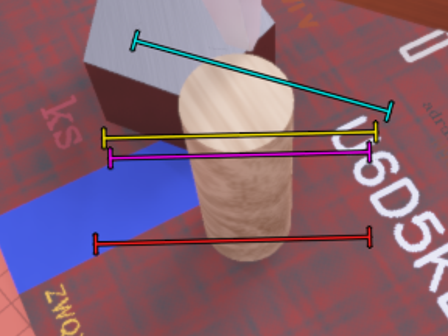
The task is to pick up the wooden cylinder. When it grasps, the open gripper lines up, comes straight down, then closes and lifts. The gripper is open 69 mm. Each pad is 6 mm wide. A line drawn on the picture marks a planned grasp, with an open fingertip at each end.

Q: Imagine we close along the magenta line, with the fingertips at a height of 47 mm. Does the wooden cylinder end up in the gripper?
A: Yes
